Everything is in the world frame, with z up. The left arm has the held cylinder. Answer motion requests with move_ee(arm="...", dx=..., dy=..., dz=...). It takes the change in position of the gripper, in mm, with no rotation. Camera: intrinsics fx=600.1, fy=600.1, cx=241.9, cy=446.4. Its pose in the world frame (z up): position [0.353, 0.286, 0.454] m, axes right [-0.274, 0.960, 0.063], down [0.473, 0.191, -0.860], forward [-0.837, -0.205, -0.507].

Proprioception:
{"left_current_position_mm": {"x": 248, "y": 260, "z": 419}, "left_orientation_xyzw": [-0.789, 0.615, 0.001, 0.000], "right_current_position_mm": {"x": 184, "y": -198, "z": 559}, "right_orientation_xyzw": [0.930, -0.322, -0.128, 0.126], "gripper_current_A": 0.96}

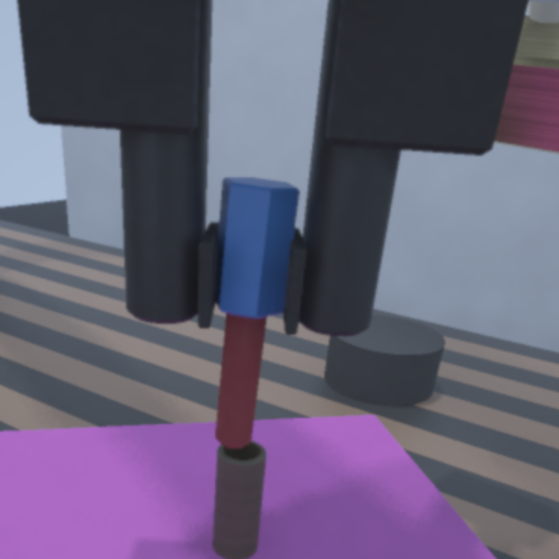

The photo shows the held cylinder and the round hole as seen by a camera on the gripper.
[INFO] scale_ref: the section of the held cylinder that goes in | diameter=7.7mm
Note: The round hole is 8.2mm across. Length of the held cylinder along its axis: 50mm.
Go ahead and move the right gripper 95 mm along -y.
move_ee(arm="right", dx=0, dy=-95, dz=0)
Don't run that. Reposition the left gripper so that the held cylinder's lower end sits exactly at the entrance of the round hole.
move_ee(arm="left", dx=-2, dy=2, dz=-3)
